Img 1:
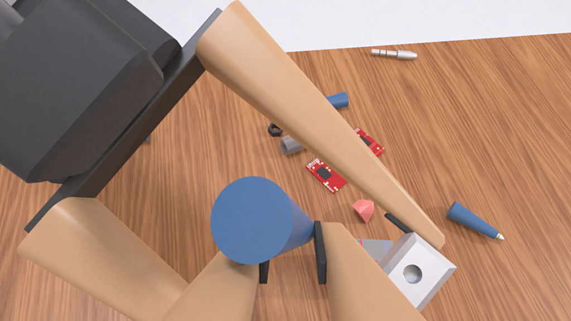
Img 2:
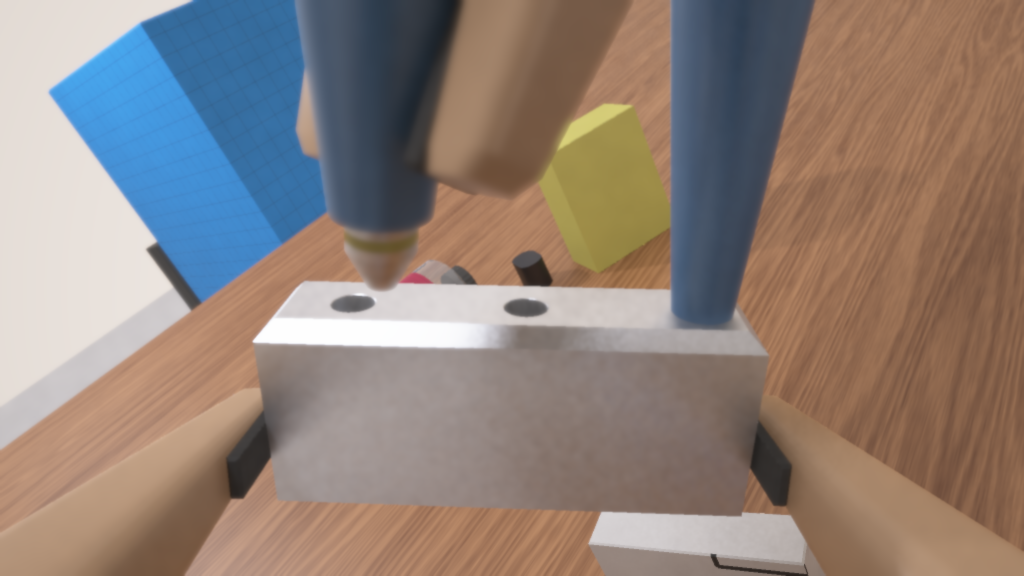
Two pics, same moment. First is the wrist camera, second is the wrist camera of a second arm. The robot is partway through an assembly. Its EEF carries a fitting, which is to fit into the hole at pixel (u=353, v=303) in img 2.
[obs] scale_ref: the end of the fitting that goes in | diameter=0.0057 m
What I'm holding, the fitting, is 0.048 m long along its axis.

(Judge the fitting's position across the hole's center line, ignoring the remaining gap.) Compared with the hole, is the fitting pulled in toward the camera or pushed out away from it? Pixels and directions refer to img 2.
Pulled in
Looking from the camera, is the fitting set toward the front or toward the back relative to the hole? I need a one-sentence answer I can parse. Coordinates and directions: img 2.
It is set toward the front.
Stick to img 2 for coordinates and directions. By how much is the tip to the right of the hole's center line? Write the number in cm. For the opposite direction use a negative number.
0.30
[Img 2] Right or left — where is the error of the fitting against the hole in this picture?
Right
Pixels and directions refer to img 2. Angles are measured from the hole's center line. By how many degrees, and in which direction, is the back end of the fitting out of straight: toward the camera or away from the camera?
7°, toward the camera
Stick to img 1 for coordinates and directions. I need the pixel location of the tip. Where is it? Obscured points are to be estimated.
(306, 230)
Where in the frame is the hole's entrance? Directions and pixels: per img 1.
(412, 274)
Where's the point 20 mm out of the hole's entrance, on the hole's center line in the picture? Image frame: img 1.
(425, 279)
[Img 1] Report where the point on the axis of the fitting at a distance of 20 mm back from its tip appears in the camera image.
(289, 227)
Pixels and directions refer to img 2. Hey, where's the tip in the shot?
(381, 283)
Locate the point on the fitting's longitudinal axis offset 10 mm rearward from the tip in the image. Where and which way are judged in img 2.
(381, 168)
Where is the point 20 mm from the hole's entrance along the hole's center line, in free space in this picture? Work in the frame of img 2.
(340, 157)
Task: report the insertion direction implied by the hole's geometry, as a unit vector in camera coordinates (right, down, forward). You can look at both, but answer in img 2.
[-0.01, 0.92, 0.40]
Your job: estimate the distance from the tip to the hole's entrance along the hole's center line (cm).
1.73 cm
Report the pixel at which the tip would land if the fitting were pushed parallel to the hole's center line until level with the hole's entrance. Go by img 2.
(394, 455)
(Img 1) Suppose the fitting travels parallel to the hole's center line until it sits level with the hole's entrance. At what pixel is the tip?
(310, 232)
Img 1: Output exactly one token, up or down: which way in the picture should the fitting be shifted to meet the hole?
down
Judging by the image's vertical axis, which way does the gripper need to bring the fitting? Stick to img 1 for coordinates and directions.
Down
